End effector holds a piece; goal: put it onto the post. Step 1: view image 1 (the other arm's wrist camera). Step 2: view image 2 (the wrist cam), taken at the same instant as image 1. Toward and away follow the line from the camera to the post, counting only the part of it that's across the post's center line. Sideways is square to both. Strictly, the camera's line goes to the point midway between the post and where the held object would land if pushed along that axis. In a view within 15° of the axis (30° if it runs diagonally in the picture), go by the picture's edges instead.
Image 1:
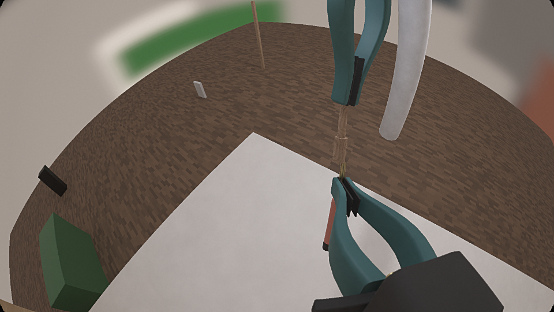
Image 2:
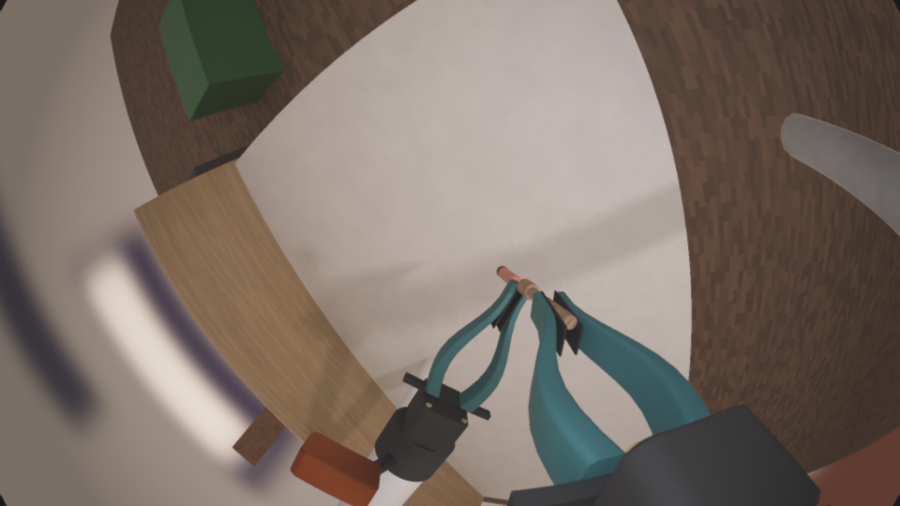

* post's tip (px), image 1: [343, 162]
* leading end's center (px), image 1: [338, 161]
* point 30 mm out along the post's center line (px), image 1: [347, 129]
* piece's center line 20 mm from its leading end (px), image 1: [340, 140]
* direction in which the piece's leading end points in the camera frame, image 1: [-0.03, 0.95, 0.30]
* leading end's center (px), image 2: [524, 286]
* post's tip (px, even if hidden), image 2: [527, 292]
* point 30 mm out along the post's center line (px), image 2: [538, 302]
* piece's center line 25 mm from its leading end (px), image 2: [533, 293]
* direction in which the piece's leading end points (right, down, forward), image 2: [-0.02, -0.10, 1.00]
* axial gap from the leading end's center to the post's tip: 0.2 mm
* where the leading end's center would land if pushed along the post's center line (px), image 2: [524, 286]
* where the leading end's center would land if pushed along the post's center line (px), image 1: [338, 161]
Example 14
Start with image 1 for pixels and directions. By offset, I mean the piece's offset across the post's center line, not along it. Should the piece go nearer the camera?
Yes
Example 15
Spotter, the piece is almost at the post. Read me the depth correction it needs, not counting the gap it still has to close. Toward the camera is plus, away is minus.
+1.3 mm
